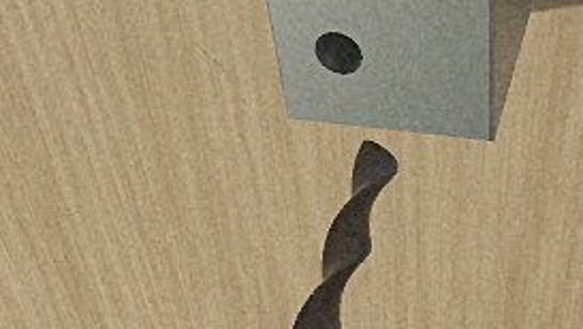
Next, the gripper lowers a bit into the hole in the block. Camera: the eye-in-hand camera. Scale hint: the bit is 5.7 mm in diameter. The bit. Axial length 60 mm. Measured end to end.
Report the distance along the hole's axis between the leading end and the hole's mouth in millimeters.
19.2 mm
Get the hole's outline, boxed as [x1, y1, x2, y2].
[314, 31, 362, 74]
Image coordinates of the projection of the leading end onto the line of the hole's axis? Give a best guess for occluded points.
(299, 147)
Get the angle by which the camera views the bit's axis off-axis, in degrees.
44
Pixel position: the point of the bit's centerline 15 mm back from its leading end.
(351, 237)
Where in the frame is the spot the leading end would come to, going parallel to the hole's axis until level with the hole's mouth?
(414, 58)
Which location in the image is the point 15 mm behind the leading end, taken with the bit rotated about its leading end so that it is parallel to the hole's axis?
(350, 239)
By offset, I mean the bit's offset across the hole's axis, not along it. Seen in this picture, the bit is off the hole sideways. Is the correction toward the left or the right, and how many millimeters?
Toward the left, 9.9 mm
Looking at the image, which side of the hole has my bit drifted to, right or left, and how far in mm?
Right, 9.9 mm
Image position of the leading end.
(380, 154)
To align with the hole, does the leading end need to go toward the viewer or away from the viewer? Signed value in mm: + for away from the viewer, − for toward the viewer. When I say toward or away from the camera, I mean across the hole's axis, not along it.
4.5
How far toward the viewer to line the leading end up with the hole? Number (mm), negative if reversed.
-4.5
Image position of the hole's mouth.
(338, 53)
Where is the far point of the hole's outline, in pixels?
(332, 71)
